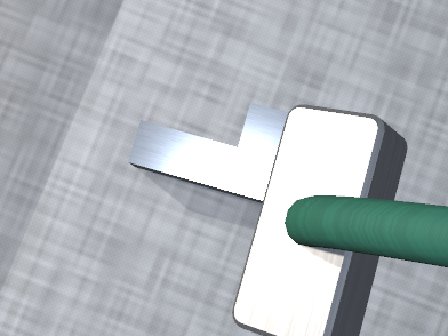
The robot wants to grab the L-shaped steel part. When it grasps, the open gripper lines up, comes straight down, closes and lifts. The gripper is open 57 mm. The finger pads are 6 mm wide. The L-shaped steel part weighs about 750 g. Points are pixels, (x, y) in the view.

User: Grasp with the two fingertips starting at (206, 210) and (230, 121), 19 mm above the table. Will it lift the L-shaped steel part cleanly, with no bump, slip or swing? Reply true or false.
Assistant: true
